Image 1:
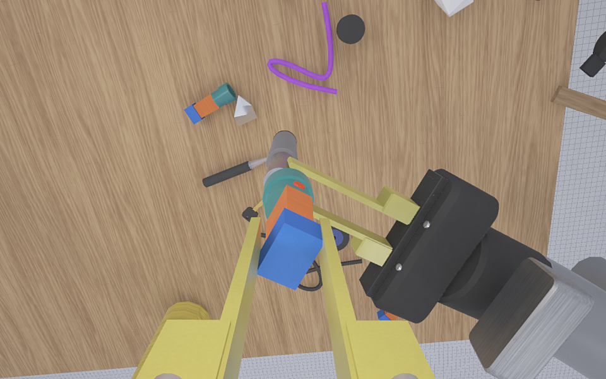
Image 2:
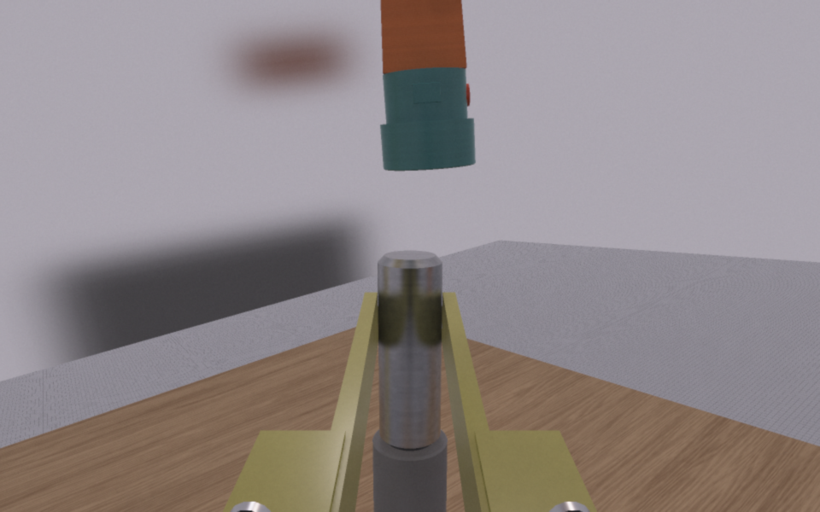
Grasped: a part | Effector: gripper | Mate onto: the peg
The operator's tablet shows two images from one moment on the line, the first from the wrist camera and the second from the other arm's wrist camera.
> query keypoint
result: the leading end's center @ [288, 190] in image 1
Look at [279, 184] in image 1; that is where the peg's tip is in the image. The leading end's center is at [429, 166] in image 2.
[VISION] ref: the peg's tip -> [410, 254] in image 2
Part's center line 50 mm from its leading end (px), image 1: [289, 236]
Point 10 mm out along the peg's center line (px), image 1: [278, 188]
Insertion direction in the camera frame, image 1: [-0.03, -0.27, 0.96]
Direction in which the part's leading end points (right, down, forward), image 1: [-0.05, -0.35, 0.93]
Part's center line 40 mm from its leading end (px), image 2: [420, 8]
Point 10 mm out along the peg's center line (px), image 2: [410, 220]
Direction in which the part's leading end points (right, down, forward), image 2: [0.07, 0.97, 0.24]
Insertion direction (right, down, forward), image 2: [0.00, 0.98, 0.18]
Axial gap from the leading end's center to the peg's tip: 25 mm
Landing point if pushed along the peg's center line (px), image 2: [428, 256]
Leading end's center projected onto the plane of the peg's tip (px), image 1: [288, 178]
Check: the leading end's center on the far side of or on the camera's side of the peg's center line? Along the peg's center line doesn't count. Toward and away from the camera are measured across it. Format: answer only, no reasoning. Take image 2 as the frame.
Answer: Camera's side
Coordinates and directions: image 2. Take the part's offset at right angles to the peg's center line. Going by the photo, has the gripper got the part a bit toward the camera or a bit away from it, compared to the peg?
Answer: A bit toward the camera, 3 mm.
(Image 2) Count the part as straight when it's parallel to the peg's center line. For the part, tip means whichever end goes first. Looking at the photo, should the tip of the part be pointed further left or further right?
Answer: It should be pointed further left.
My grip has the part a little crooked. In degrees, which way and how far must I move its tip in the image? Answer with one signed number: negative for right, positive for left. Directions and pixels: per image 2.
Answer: 4°
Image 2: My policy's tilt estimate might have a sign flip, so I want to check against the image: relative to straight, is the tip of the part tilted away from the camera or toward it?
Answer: The tip is tilted away from the camera.
